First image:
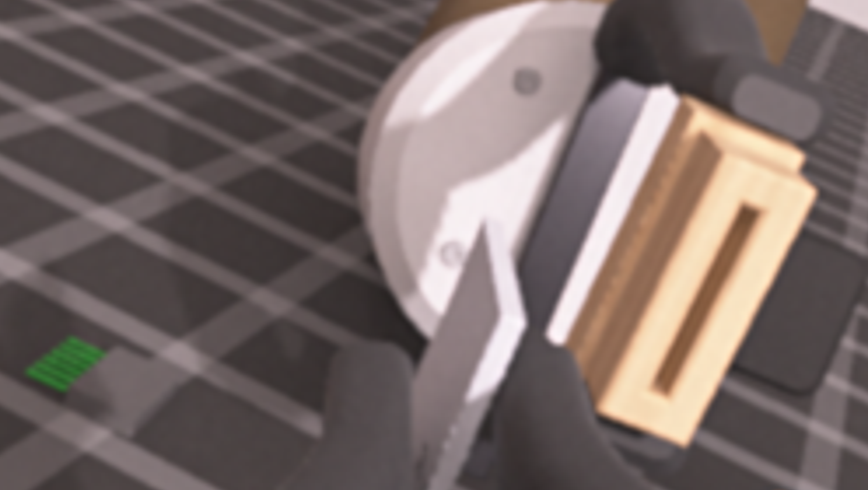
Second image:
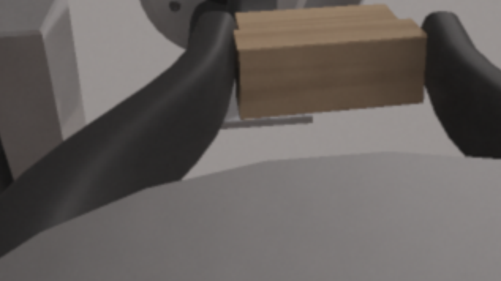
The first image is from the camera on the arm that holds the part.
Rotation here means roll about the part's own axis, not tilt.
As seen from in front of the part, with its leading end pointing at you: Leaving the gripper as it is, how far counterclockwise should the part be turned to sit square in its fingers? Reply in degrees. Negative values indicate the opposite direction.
-21
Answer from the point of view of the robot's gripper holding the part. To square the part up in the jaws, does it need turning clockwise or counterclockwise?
counterclockwise
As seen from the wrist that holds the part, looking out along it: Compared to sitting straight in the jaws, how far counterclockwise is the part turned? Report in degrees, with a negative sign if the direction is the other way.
-21
